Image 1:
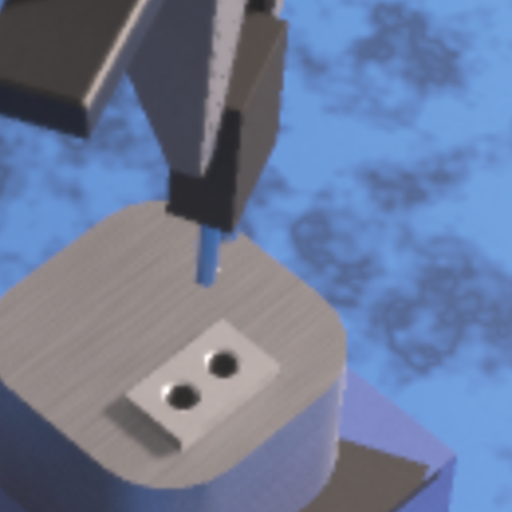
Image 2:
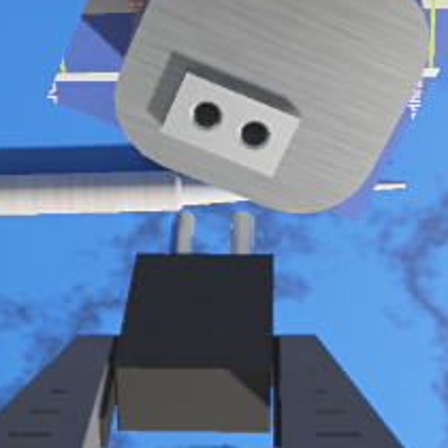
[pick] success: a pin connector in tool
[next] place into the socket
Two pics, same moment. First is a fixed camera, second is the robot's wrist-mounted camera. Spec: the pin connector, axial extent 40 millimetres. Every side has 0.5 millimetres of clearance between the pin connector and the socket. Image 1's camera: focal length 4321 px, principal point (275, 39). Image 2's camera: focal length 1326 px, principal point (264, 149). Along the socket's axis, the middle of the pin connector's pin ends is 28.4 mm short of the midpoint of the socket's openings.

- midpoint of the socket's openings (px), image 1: (202, 379)
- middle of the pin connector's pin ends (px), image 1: (215, 255)
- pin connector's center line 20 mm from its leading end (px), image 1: (223, 156)
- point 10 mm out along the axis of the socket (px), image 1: (205, 334)
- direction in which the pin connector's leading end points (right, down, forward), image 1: [-0.06, 0.67, 0.74]
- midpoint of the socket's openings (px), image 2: (230, 125)
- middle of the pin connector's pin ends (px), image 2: (213, 220)
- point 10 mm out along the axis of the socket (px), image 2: (226, 154)
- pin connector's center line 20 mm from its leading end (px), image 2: (204, 301)
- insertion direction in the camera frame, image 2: [0.02, -0.44, 0.90]
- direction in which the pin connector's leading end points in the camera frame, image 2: [0.02, -0.45, 0.89]
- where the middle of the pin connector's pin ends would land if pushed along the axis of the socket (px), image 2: (224, 130)
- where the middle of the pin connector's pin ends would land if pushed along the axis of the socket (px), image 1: (206, 386)
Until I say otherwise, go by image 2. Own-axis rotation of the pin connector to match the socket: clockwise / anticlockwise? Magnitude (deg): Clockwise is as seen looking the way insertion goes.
23.8° clockwise
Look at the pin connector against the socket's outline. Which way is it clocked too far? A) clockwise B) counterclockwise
B
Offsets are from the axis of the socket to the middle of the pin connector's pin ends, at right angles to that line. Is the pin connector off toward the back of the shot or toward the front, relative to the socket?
Toward the back
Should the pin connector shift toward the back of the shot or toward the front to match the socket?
Toward the front
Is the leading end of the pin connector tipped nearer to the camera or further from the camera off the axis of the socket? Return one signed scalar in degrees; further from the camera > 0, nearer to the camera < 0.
-0.3
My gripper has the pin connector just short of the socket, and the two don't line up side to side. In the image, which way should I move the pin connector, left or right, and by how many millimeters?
Right, 0.8 mm
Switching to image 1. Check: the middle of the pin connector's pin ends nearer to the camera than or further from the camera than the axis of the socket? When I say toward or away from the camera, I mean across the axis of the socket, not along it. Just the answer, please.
nearer
